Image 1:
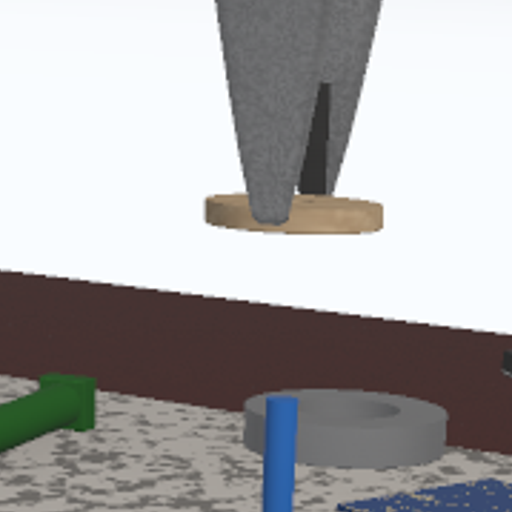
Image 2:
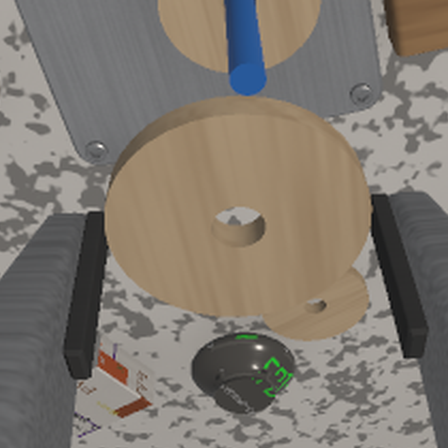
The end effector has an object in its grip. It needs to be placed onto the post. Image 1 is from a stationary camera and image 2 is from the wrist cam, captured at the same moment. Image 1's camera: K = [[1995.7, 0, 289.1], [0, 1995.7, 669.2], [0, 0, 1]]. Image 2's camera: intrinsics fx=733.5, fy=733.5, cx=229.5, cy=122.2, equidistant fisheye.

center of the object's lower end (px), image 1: (293, 225)
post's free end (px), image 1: (282, 398)
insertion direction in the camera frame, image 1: [-0.05, 0.95, 0.31]
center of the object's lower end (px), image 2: (237, 205)
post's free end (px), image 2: (247, 79)
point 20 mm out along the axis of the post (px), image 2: (255, 148)
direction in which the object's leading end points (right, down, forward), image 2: [-0.03, -0.55, 0.83]
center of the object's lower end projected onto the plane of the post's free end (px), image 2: (229, 80)
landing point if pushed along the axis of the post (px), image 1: (285, 396)

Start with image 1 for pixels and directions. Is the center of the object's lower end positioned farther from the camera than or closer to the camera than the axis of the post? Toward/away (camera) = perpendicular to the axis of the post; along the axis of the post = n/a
farther

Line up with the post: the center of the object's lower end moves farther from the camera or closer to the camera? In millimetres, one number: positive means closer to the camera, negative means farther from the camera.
3.0

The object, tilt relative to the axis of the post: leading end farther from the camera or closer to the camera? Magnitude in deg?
0°
